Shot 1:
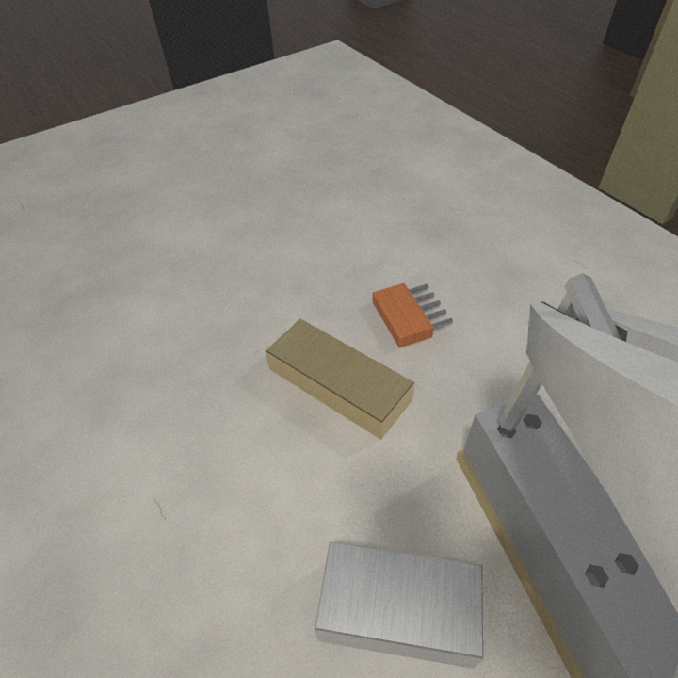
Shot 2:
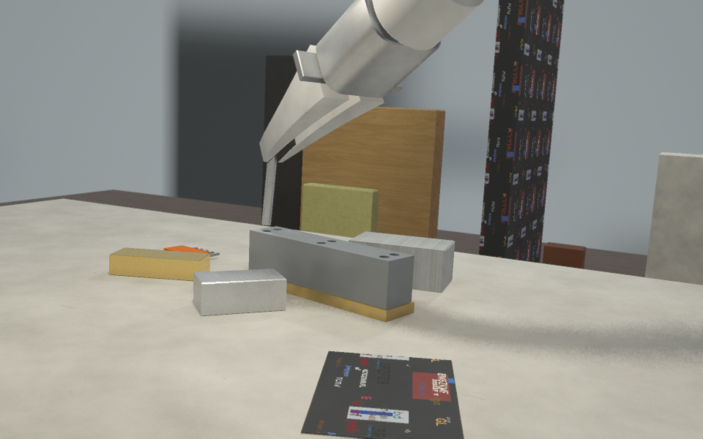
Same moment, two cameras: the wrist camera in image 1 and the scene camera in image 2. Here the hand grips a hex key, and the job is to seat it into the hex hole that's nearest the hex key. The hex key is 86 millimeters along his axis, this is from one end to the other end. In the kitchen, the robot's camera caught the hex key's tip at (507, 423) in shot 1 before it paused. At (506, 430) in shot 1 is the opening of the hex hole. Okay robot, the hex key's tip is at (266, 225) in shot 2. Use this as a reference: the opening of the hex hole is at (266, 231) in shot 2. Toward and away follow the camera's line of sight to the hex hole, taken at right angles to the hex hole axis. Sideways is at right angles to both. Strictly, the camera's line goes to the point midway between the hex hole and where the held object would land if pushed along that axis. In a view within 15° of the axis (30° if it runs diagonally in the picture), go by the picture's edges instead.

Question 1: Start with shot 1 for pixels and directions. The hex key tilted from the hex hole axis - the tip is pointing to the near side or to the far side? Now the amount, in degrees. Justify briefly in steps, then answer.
Tip at (507, 423)
50 mm back along its center line: (546, 354)
If it were straight, that would be at (538, 348)
The difference has a component of 2.2 px to the near side
At about 2.17 px/mm, that's 2.2 / 2.17 = 1.0 mm
Its rear end leans asin(1.0 / 50) = 1° that way, so its tip points to the far side
Answer: 1° to the far side
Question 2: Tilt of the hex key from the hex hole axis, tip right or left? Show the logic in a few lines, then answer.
Tip at (507, 423)
50 mm back along its center line: (546, 354)
If it were straight, that would be at (538, 348)
The difference has a component of 9.8 px right
At about 3.08 px/mm, that's 9.8 / 3.08 = 3.2 mm
Its rear end leans asin(3.2 / 50) = 4° that way, so its tip points left
Answer: left
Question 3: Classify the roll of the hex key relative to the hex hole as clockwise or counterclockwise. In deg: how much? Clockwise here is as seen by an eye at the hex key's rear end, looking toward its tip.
14° clockwise
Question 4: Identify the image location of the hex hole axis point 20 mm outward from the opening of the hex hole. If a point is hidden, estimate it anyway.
(517, 404)
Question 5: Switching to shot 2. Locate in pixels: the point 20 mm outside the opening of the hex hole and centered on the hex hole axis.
(267, 207)
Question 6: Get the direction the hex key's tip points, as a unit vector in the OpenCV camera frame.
[-0.11, 0.98, 0.18]
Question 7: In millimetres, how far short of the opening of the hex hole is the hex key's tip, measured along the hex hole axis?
5.1 mm
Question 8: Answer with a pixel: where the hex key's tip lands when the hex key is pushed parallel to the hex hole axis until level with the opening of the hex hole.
(266, 230)
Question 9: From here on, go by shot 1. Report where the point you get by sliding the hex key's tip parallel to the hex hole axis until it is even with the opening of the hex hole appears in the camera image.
(505, 429)
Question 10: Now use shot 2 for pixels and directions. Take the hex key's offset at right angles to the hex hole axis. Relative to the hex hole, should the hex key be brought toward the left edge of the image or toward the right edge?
It should be brought toward the right edge.
